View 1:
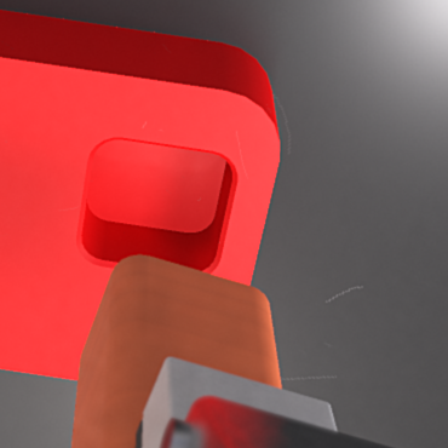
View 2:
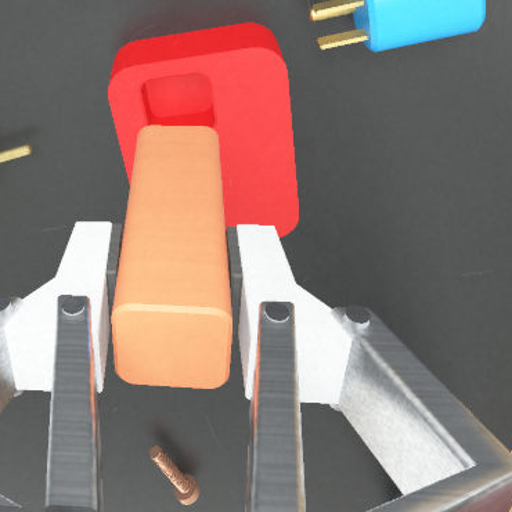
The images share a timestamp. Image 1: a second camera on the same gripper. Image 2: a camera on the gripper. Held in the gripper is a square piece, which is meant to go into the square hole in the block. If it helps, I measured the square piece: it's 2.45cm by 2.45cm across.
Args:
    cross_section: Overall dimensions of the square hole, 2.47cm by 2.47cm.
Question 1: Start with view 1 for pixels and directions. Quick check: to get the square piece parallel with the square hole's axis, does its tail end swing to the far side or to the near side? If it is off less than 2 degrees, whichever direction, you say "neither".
neither
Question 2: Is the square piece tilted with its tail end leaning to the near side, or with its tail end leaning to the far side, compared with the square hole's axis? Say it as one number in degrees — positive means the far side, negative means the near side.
-1
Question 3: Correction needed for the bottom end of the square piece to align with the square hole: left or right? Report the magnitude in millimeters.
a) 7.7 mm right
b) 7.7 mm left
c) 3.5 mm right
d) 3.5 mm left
d
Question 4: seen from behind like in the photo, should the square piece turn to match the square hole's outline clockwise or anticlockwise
anticlockwise
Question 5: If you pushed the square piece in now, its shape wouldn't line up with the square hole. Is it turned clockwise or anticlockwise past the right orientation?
It's turned clockwise past it.
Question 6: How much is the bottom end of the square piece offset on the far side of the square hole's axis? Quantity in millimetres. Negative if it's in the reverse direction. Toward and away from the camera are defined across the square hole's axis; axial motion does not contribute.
+0.6
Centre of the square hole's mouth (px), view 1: (155, 210)
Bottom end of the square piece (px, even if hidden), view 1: (172, 333)
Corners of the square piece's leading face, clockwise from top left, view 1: (124, 251), (270, 293), (218, 410), (79, 371)
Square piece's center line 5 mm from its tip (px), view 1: (173, 352)
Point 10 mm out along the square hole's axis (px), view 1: (154, 238)
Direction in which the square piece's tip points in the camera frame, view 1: [0.06, -0.48, 0.87]
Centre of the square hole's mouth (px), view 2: (178, 107)
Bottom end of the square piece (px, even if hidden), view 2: (177, 158)
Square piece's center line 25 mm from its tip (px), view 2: (175, 209)
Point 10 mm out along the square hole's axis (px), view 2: (178, 121)
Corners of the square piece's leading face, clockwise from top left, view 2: (140, 126), (215, 127), (213, 188), (141, 186)
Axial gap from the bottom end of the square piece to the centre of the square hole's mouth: 37.5 mm
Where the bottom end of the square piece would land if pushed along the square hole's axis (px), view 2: (177, 99)
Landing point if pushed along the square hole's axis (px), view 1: (175, 214)
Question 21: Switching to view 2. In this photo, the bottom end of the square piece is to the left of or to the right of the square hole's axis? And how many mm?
0.4 mm left
